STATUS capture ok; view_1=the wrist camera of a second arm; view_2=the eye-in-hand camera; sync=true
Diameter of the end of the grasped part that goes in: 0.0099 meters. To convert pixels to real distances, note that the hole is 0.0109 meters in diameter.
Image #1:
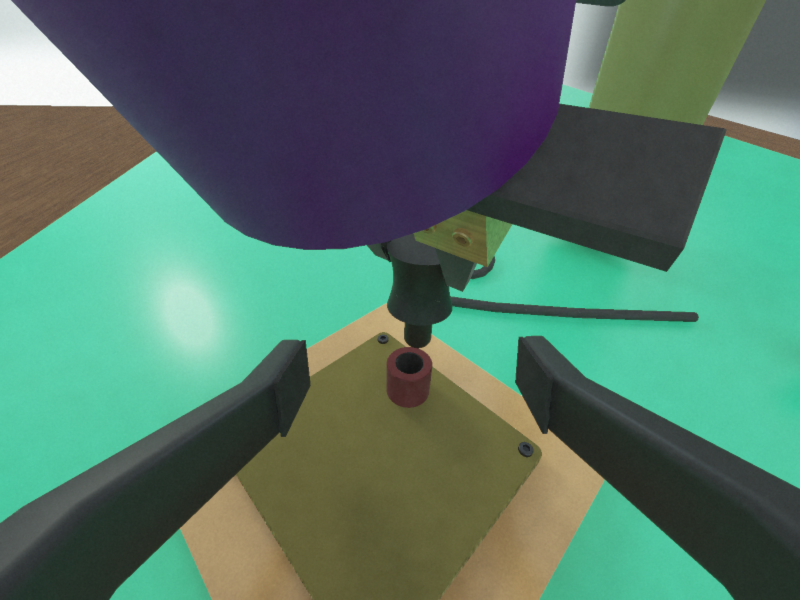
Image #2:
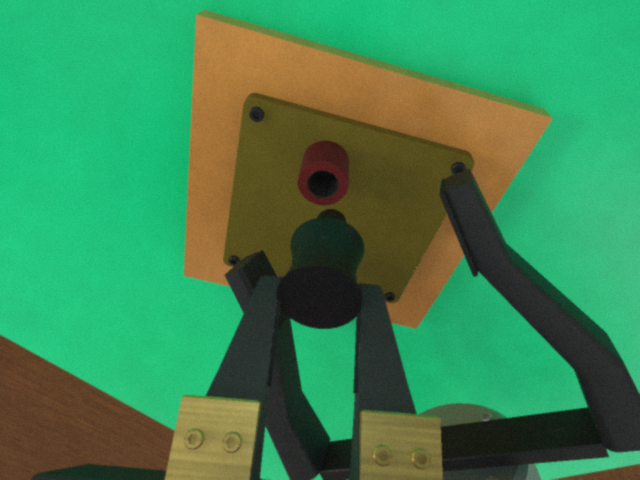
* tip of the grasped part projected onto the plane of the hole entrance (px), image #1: [414, 371]
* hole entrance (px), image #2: [322, 184]
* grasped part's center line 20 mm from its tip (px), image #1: [420, 294]
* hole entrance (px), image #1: [409, 362]
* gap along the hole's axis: 17 mm
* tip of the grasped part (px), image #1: [417, 340]
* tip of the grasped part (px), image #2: [331, 219]
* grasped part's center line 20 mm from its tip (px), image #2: [325, 257]
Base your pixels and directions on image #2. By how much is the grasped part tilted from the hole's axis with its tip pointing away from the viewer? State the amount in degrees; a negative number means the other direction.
3
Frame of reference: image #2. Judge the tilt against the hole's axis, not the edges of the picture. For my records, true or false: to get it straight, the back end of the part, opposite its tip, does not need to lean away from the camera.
False
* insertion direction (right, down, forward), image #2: [0.07, -0.62, 0.78]
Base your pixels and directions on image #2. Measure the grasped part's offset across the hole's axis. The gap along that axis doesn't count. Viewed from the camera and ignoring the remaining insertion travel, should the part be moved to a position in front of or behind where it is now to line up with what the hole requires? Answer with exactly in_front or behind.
in_front
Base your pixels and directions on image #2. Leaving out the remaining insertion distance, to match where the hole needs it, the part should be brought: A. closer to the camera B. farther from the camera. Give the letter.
A
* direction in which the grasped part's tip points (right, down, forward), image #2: [0.11, -0.58, 0.80]
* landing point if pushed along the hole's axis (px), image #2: [334, 192]
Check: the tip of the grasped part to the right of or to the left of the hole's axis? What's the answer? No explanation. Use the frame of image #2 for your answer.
right
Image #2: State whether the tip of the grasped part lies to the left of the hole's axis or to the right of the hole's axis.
right
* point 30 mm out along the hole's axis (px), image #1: [413, 304]
